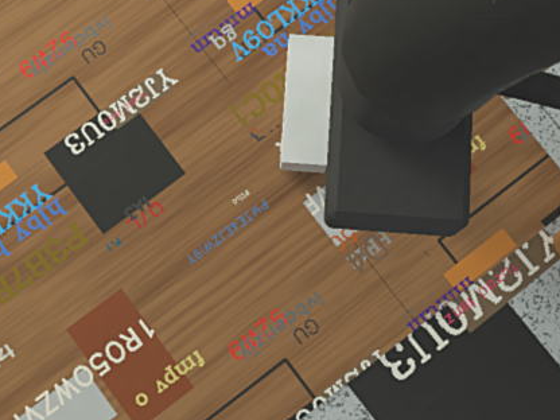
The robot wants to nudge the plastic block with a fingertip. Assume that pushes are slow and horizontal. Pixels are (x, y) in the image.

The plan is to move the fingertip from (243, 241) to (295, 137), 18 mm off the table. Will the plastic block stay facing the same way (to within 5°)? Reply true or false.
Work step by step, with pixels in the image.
In the image, it goes mostly up.
The center of mass is at (307, 103).
The push's line passes through the center of mass.
Pushing up, through the center of mass, slides it with almost no turn.
Answer: true
